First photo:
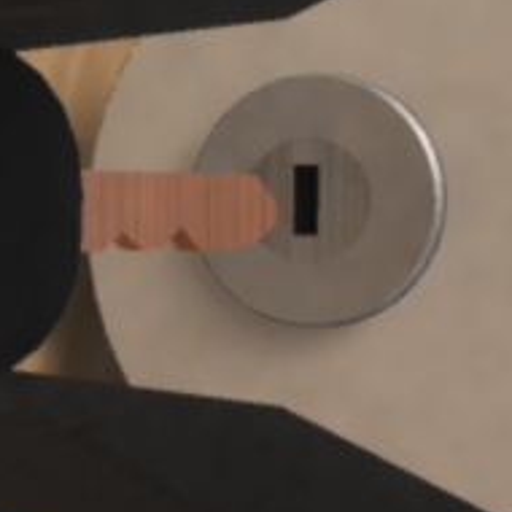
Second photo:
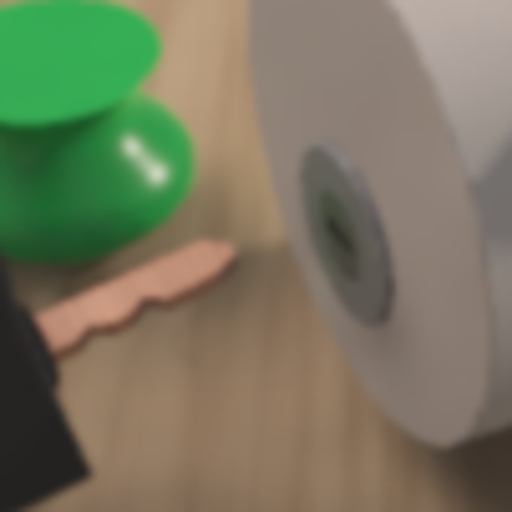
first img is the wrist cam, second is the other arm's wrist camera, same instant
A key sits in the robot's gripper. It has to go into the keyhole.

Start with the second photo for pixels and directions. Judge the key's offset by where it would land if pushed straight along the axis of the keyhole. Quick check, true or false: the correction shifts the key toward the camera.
False
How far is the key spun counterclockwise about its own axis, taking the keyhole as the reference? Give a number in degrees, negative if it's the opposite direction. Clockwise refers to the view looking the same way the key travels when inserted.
0
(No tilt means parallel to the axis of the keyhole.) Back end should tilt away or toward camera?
toward
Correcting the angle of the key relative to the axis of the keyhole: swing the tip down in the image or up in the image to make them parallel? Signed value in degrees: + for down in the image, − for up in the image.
+7
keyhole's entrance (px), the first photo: [306, 200]
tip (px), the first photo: [264, 212]
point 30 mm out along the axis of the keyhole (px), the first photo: [144, 196]
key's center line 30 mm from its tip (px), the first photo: [32, 211]
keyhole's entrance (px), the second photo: [339, 235]
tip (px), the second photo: [233, 254]
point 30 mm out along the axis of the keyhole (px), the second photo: [127, 303]
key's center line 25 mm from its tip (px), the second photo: [54, 336]
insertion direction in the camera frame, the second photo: [0.91, -0.30, 0.29]
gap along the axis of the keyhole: 15.6 mm
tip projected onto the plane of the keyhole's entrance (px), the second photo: [343, 219]
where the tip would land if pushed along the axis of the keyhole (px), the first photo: [342, 213]
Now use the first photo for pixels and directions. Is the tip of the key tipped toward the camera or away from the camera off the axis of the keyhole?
toward
